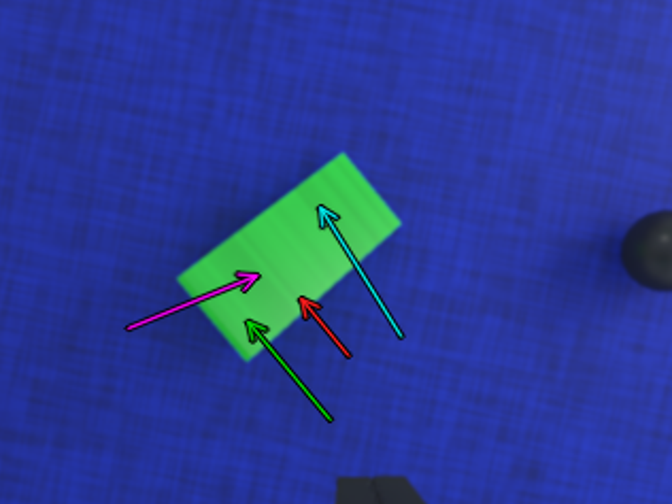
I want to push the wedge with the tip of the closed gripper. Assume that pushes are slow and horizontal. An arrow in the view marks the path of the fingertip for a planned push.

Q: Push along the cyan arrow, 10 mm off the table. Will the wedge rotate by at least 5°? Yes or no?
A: Yes
